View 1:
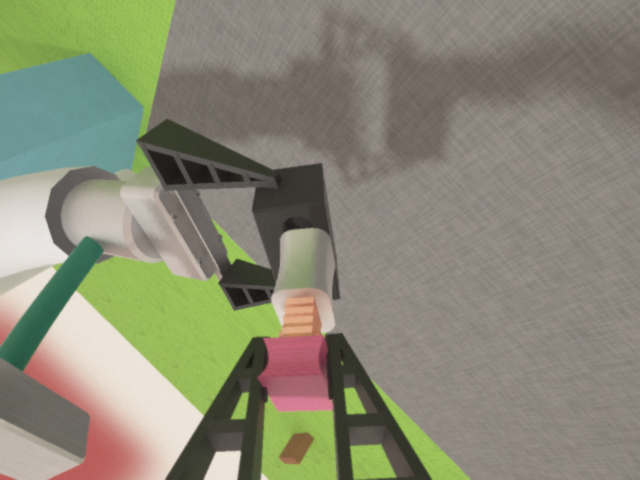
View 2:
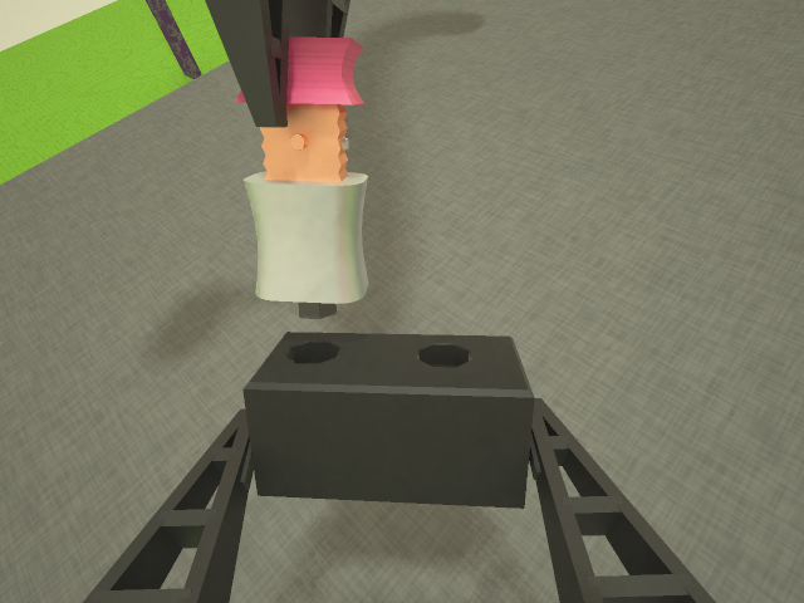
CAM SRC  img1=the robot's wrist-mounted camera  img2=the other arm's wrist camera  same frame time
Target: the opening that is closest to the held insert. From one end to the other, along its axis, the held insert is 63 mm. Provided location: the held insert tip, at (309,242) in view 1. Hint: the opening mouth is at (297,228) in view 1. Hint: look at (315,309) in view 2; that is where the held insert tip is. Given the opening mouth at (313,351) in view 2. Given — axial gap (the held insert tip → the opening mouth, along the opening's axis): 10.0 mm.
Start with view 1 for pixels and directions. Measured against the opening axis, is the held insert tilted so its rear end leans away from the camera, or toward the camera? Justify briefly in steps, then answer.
If it were straight, the held insert would be seen about 43° from end-on
It's seen about 46° from end-on
Its rear end leans 46 - 43 = 3° away from the camera, so its tip points toward the camera
Final answer: away
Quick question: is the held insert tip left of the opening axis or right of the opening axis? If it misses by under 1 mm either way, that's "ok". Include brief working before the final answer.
Tip at (309,242), opening at (297,228)
Gap along the axis ≈ 10.0 mm
Pushed straight in, it lands at (309,226)
Its miss has a component of 11.5 px right
Scale that way ≈ 2.28 px/mm
Offset = 11.5 / 2.28 = 5.0 mm
Final answer: right
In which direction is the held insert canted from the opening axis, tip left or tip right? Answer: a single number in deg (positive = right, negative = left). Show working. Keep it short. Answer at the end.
Tip at (309,242)
50 mm back along its center line: (301,353)
If it were straight, that would be at (310,349)
The difference has a component of 8.9 px left
At about 3.13 px/mm, that's 8.9 / 3.13 = 2.8 mm
Its rear end leans asin(2.8 / 50) = 3° that way, so its tip points right
Final answer: 3
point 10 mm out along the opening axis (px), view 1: (297,244)
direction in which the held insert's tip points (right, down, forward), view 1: [0.04, -0.70, 0.72]
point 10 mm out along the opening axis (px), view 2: (310,316)
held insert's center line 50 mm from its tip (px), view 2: (304,107)
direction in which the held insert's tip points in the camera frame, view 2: [-0.02, 0.92, 0.39]
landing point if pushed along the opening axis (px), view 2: (317,343)
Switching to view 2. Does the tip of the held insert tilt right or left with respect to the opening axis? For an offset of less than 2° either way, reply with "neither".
neither
